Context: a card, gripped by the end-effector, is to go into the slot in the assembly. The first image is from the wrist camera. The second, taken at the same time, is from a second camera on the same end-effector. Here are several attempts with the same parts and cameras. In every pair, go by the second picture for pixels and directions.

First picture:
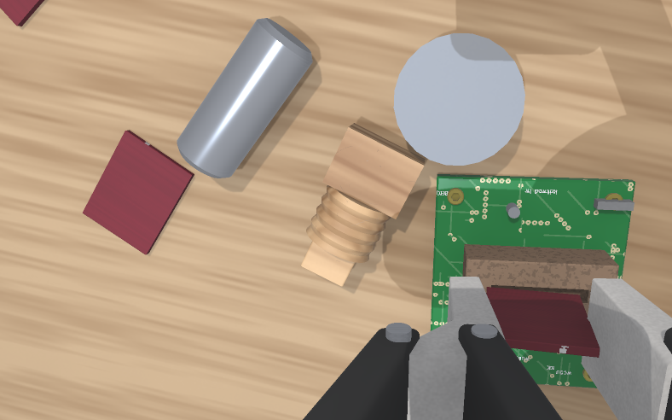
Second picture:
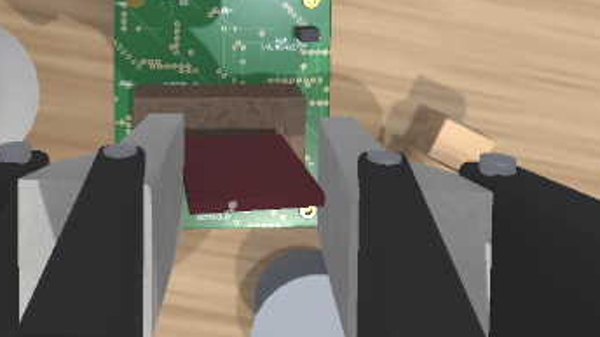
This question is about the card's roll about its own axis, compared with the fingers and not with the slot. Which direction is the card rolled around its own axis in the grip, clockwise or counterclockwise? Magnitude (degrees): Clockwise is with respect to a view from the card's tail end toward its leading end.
0°
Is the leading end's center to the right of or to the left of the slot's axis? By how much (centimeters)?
Right, 0.21 cm
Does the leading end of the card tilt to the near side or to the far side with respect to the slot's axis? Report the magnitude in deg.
Near side, 2°
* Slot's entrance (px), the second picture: [219, 136]

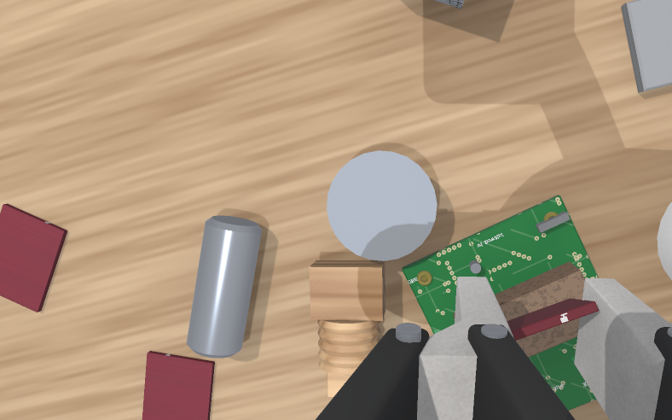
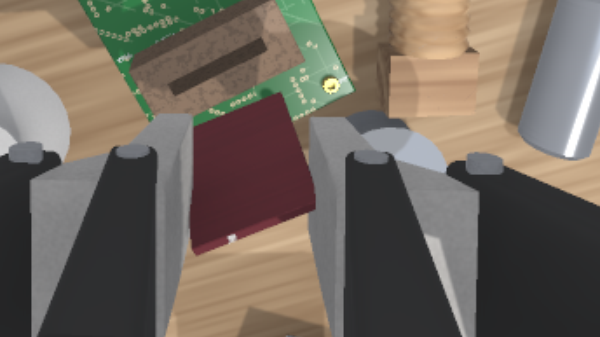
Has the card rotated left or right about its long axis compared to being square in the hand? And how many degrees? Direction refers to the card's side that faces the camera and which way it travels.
Left, 21°
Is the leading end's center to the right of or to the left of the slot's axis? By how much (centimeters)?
Right, 0.23 cm
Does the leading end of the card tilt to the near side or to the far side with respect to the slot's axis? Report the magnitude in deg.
Near side, 14°
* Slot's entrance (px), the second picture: [217, 67]

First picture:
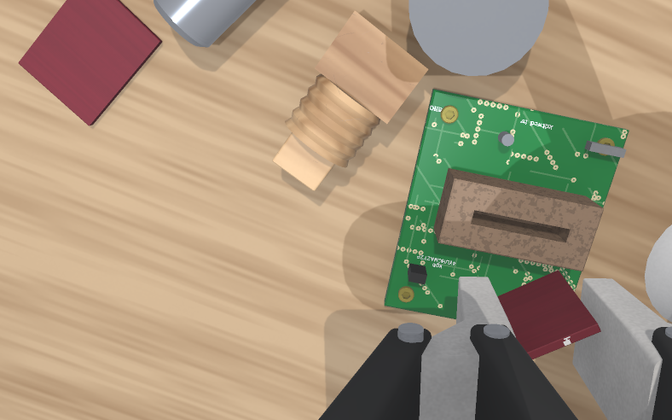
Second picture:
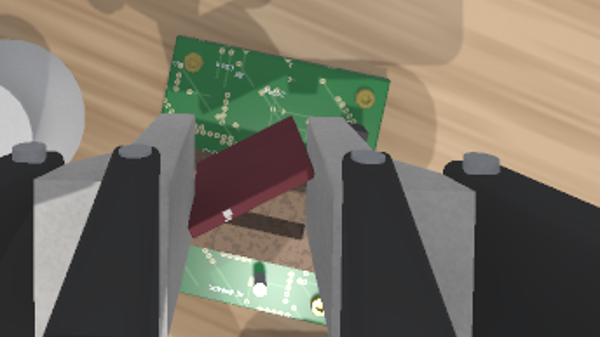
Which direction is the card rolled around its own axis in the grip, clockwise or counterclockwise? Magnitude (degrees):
Counterclockwise, 28°
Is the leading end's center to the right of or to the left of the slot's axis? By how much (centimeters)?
Left, 0.09 cm
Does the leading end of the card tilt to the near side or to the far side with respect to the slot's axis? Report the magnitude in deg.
Near side, 1°
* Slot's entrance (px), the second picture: [248, 220]

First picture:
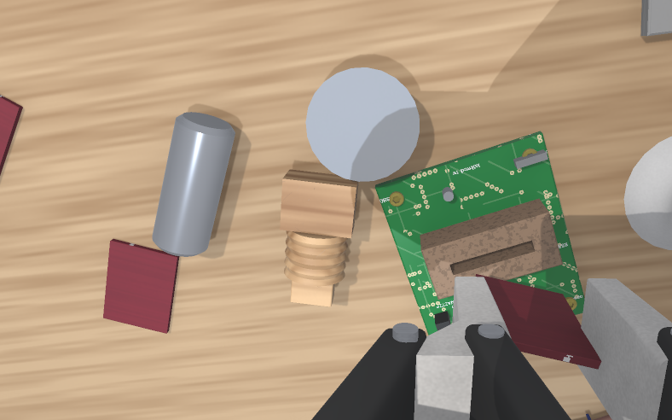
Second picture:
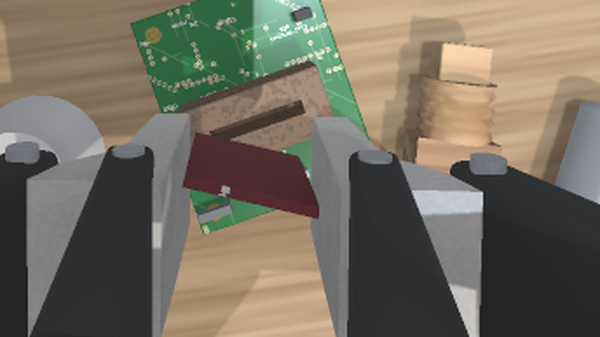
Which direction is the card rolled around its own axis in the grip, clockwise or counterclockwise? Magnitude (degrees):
Clockwise, 12°
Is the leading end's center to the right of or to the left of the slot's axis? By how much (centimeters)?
Left, 0.37 cm
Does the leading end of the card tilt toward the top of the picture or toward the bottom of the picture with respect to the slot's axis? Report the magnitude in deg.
0°
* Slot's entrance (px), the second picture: [257, 122]

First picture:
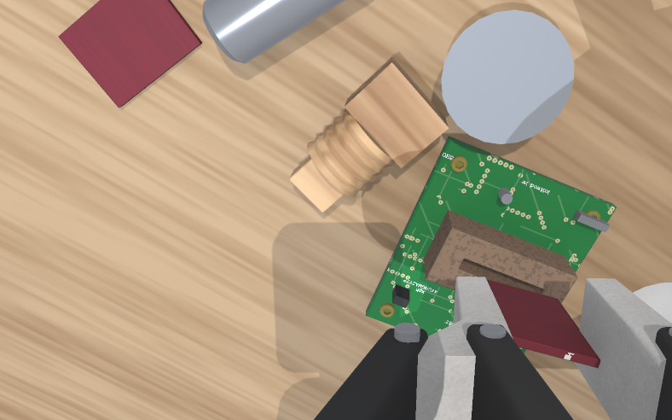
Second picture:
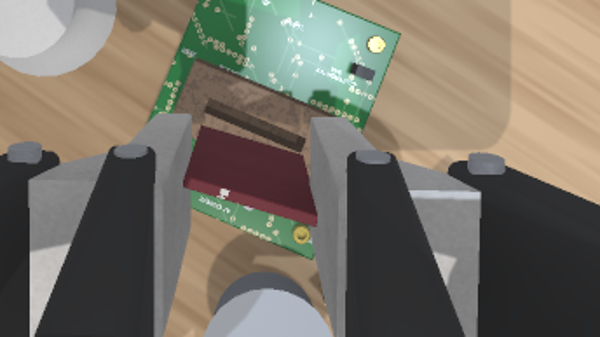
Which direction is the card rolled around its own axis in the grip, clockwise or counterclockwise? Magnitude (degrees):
Clockwise, 15°
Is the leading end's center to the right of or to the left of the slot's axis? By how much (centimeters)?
Left, 0.13 cm
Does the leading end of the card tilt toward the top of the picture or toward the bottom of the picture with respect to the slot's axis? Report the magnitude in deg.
Up, 6°
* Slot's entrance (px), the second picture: [254, 125]
